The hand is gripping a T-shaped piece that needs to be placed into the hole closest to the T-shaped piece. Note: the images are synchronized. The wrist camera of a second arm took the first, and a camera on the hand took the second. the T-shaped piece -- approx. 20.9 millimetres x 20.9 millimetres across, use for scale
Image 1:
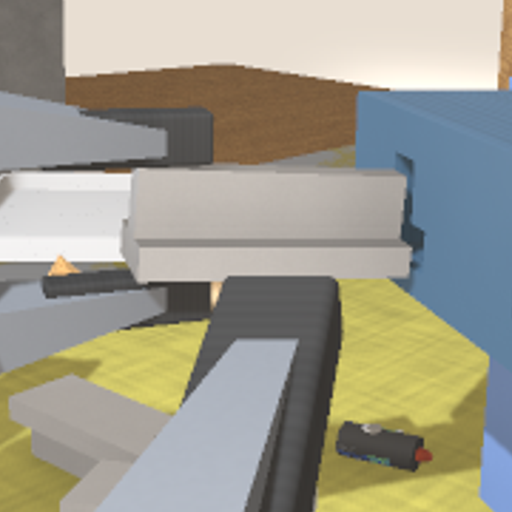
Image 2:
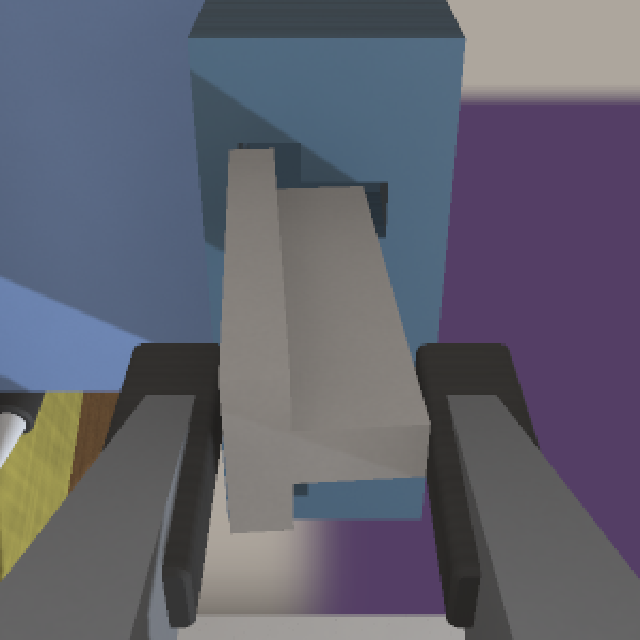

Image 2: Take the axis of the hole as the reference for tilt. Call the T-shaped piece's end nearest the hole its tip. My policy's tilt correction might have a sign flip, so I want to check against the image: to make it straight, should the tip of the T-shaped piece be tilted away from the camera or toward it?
The tip should be tilted toward the camera.
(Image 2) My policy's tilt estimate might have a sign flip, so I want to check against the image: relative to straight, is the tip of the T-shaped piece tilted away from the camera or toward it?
The tip is tilted away from the camera.
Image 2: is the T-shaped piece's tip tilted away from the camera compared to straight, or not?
yes
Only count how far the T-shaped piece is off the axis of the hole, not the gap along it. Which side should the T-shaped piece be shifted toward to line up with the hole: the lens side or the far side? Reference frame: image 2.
the far side
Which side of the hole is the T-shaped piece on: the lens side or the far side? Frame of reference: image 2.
the lens side
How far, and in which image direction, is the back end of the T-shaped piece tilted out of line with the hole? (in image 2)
4.4° to the right
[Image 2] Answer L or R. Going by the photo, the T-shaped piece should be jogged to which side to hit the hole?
R
